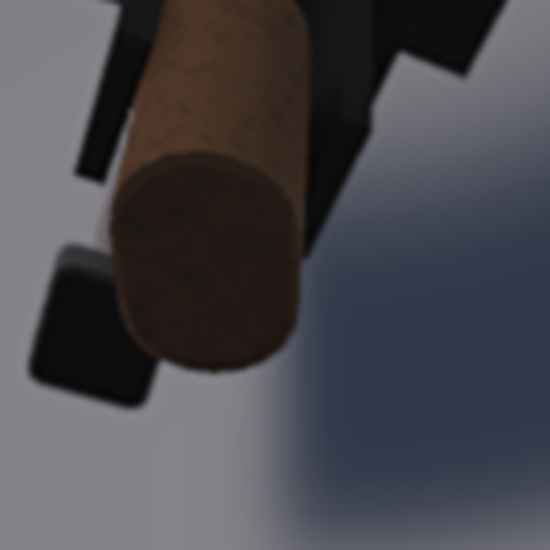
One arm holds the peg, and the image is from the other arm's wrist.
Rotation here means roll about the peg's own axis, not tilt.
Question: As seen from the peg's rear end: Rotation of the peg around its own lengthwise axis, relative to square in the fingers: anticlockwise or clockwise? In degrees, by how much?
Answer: clockwise, 23°

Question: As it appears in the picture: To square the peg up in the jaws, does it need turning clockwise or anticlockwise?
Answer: clockwise
